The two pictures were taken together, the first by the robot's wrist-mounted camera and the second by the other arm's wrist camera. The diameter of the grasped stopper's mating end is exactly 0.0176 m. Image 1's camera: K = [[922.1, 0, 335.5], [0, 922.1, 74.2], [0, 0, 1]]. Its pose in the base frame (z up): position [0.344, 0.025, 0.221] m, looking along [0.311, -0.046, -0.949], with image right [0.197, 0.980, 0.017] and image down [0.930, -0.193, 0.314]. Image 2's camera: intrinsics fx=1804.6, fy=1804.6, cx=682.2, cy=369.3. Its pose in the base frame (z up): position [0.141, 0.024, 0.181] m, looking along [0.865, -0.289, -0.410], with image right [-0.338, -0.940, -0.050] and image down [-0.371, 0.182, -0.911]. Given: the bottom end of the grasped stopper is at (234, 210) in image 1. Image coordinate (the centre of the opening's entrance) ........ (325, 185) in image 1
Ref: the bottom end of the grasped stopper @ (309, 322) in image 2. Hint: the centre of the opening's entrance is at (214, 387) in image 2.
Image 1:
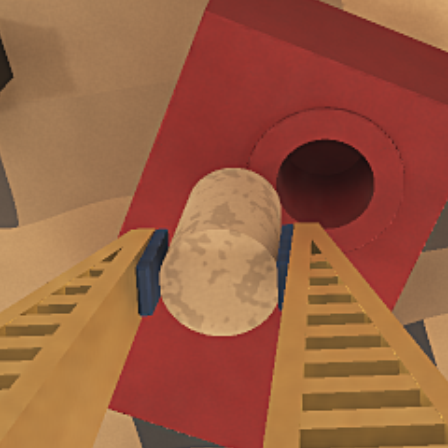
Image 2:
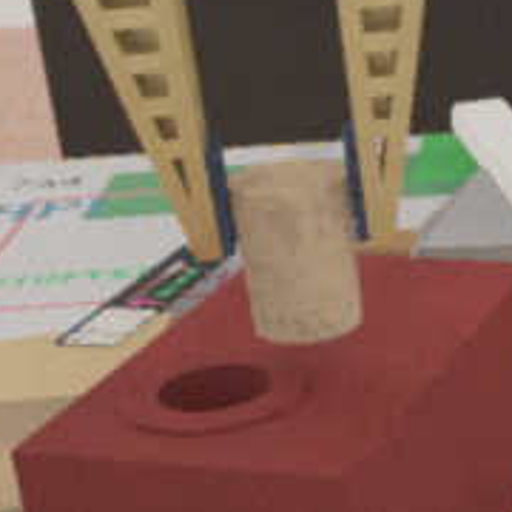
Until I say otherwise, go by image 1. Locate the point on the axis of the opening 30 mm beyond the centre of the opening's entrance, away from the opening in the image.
(326, 266)
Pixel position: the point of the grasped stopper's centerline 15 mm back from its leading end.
(226, 252)
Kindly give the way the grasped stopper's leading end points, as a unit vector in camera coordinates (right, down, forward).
[-0.02, -0.31, 0.95]
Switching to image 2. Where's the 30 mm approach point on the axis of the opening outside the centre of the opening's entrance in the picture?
(184, 210)
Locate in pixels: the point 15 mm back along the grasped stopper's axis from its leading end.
(296, 234)
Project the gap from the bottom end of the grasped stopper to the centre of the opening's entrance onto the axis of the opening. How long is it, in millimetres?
9.3 mm
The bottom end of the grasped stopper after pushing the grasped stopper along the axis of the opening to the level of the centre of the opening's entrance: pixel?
(317, 375)
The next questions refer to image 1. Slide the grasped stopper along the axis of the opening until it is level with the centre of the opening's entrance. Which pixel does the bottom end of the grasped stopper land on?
(238, 188)
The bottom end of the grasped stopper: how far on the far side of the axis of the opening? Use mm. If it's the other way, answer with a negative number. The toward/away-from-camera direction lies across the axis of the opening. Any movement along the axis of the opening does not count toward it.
2.2
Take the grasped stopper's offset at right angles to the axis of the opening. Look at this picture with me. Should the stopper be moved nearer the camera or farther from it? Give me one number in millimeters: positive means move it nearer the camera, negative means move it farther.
+2.2 mm
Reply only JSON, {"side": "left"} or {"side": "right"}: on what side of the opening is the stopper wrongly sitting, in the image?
{"side": "left"}
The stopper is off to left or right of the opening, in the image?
Left
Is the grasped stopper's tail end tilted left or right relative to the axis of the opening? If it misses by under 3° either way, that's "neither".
neither
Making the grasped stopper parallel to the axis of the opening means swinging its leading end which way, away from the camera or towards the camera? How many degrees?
0°
